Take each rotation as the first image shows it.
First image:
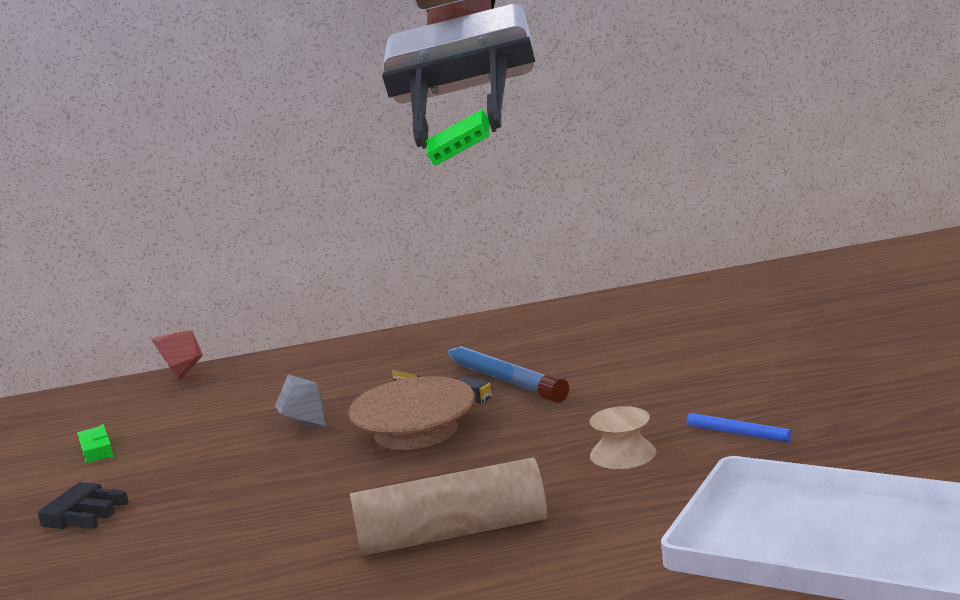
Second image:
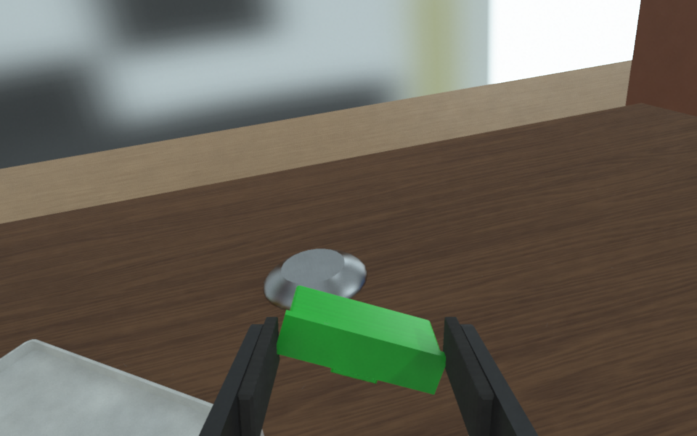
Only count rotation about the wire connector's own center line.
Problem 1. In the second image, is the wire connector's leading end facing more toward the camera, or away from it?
Away
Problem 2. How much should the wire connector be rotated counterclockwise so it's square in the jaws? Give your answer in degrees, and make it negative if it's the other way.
-16.4
